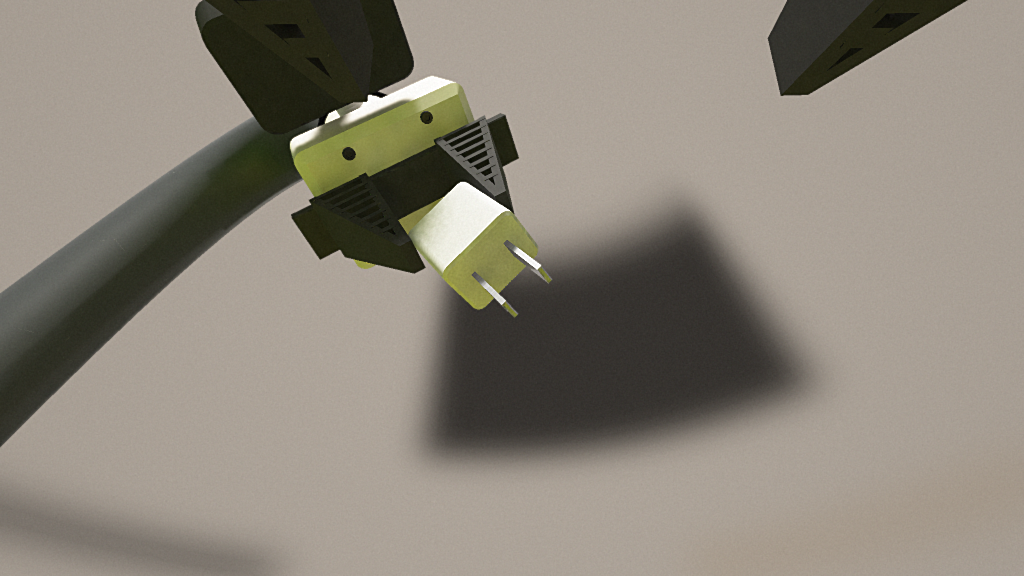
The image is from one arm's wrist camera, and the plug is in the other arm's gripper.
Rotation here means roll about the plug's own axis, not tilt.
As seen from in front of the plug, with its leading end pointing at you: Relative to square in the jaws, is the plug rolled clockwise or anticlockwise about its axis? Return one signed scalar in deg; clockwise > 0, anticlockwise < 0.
-17
